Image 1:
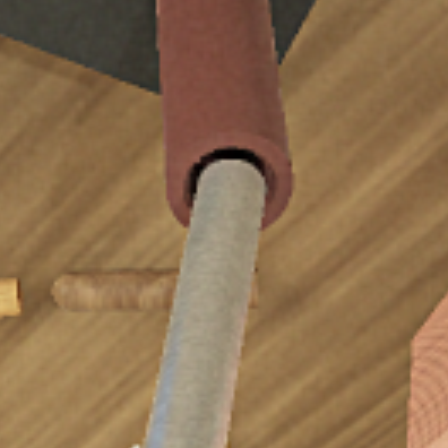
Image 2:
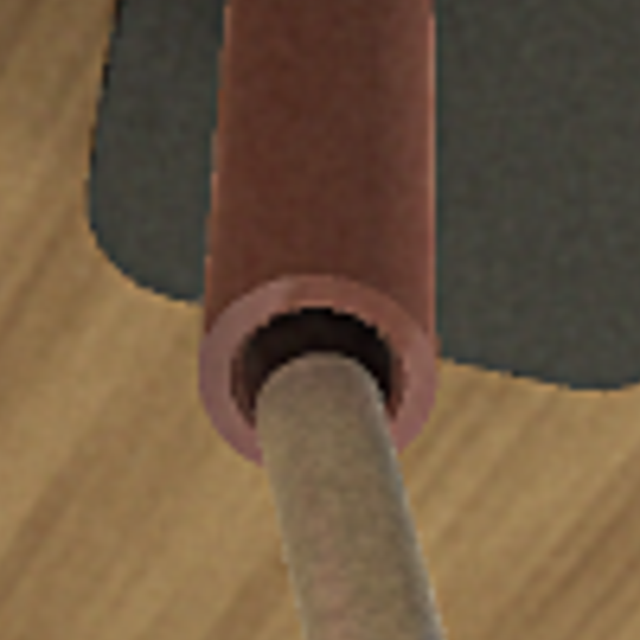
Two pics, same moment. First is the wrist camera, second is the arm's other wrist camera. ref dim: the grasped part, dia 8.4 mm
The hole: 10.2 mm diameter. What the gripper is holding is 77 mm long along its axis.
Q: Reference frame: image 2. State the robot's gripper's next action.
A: Swing the grasped part's back end 9° left, pivoting on its tip. Move the grasped part 1 mm toward the camera. Then guide it straight in.
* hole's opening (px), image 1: (229,187)
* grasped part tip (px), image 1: (231,188)
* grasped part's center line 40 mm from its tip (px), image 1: (191,408)
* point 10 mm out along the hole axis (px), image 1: (234,237)
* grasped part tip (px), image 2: (317,409)
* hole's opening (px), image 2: (317,380)
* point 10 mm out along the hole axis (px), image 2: (314,475)
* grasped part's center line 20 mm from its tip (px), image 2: (364,600)
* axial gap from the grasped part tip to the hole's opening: 2 mm
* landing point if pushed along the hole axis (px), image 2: (318,393)
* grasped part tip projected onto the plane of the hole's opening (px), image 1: (230,180)
